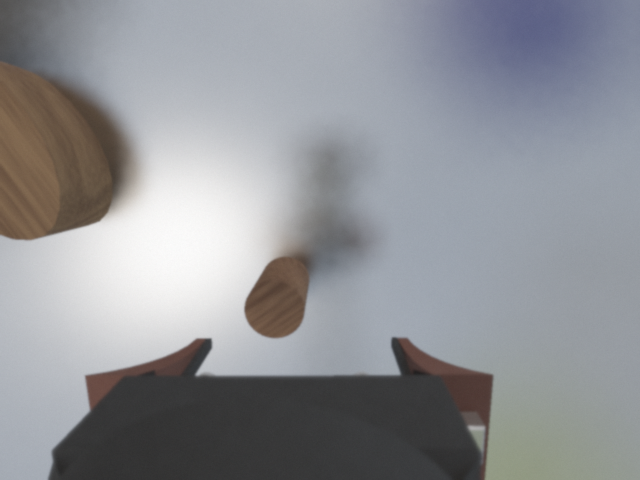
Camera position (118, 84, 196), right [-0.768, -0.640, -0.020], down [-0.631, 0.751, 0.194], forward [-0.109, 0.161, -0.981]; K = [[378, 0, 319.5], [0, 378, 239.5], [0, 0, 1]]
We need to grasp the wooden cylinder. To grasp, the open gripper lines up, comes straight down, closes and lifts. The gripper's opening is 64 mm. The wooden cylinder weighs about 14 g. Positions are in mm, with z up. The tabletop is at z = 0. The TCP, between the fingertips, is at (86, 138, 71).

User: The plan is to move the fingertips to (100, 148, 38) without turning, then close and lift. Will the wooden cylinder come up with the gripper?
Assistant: Yes

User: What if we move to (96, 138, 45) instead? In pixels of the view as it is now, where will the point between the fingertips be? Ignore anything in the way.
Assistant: (285, 299)

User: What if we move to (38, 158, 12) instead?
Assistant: (354, 372)

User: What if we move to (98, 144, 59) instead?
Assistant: (268, 319)
